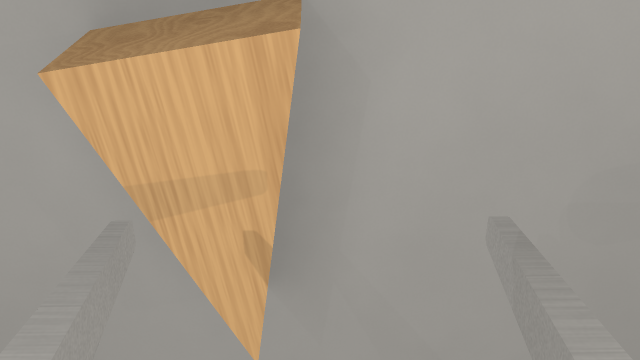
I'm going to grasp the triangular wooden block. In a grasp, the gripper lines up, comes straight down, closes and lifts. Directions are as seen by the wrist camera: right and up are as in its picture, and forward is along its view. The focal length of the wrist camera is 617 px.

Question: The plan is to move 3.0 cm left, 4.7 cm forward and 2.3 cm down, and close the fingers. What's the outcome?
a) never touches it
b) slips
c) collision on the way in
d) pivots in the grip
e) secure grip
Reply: a

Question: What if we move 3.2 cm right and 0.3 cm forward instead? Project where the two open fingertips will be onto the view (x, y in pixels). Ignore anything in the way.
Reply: (286, 230) and (630, 226)
